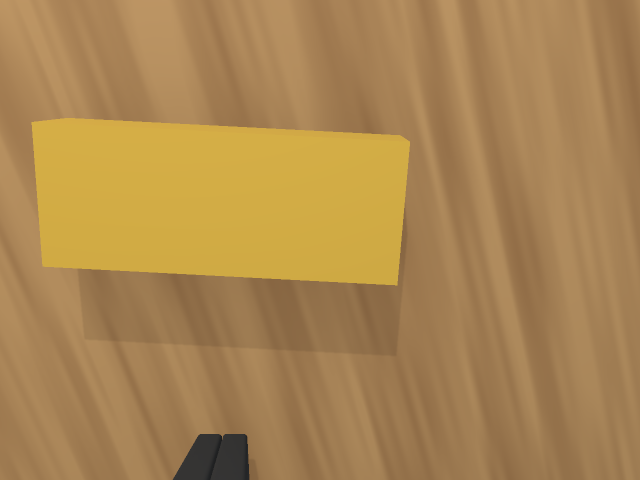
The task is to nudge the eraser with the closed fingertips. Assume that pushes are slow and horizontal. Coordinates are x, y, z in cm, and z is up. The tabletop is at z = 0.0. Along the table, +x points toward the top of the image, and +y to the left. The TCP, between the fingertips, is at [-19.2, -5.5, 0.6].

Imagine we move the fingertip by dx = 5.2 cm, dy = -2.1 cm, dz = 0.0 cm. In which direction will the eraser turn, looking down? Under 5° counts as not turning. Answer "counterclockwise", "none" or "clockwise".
counterclockwise

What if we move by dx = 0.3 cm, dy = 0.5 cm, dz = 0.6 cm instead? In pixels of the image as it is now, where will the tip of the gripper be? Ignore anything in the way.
[188, 477]

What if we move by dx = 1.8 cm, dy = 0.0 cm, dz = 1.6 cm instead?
[202, 437]
